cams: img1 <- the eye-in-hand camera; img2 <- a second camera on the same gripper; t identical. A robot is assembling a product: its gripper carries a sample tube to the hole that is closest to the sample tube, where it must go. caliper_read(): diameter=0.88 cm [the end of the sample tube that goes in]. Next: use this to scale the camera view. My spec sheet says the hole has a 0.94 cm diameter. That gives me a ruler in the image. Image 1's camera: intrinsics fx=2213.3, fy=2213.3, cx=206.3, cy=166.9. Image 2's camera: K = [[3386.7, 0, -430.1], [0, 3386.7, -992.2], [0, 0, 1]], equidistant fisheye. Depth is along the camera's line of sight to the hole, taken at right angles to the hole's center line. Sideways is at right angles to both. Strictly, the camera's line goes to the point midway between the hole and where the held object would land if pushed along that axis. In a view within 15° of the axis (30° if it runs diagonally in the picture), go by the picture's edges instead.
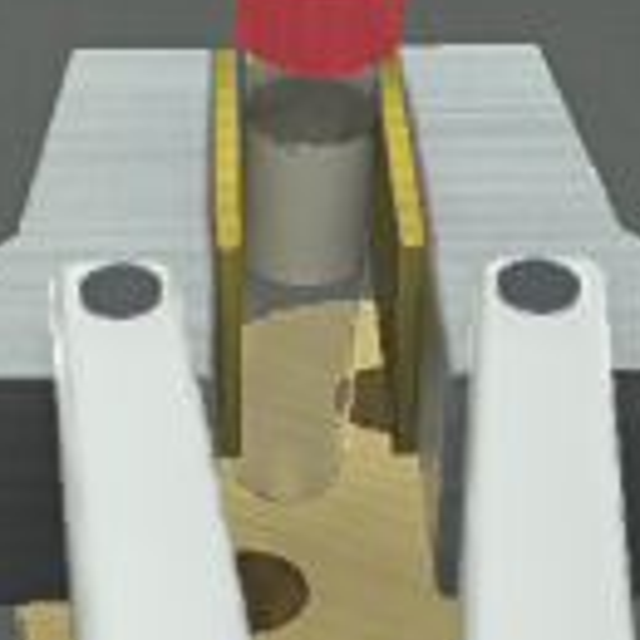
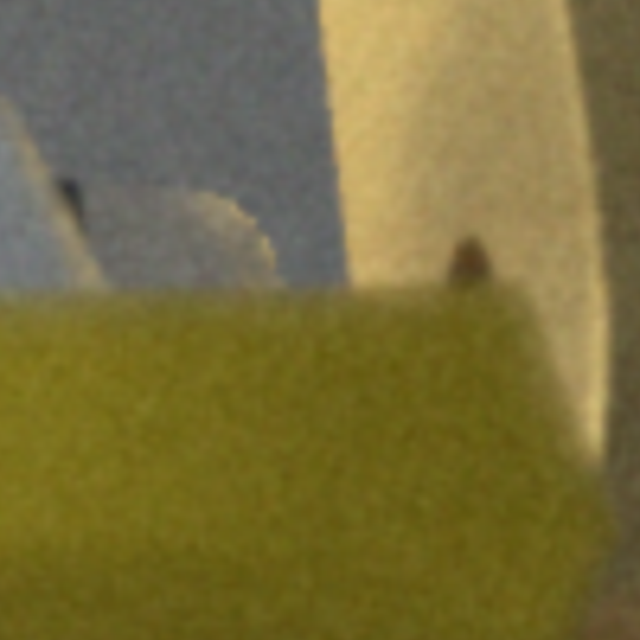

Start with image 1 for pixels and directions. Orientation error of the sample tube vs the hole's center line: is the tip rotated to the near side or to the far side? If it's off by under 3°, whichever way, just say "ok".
ok
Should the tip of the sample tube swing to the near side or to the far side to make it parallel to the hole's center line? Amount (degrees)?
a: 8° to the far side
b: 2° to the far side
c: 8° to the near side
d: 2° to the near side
d
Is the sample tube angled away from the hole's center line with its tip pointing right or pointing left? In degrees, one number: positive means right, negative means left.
-3
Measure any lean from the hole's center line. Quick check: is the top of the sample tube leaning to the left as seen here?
No.
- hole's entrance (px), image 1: [247, 591]
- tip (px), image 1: [282, 488]
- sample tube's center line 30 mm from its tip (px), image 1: [308, 147]
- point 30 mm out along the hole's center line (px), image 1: [245, 260]
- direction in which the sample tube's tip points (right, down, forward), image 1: [-0.04, 0.83, 0.55]
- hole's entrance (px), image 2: [469, 340]
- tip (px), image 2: [271, 287]
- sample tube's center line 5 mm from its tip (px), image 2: [159, 288]
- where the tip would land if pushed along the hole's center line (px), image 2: [476, 282]
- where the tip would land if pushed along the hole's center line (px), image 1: [282, 583]
